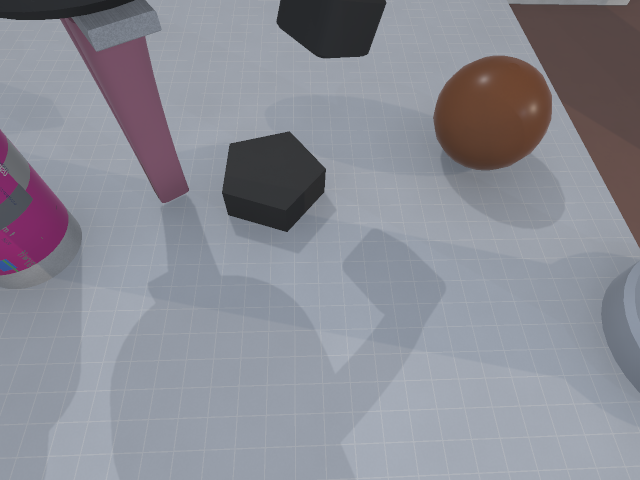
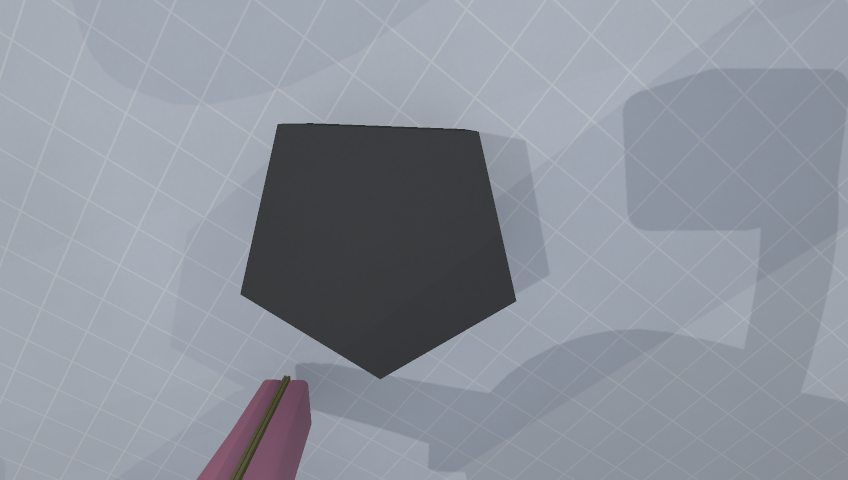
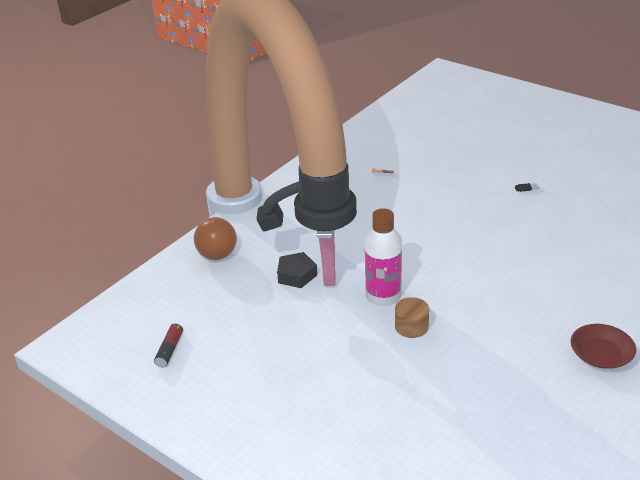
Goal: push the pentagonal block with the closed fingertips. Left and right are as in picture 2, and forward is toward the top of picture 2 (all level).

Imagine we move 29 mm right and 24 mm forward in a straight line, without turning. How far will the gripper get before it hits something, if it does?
About 22 mm
